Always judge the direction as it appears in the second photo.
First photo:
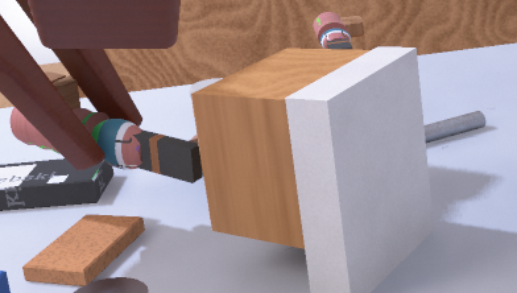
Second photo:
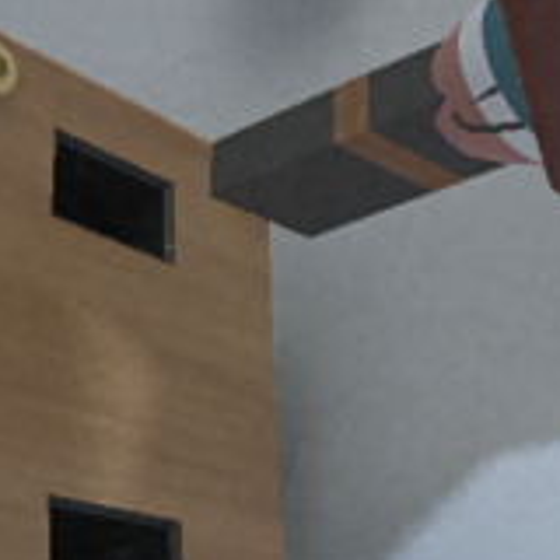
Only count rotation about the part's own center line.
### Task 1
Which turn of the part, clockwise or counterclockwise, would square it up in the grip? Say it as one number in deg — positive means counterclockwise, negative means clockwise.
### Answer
-14
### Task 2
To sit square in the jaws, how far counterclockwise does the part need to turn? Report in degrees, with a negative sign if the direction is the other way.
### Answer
-14
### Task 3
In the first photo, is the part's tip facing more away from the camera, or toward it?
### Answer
toward
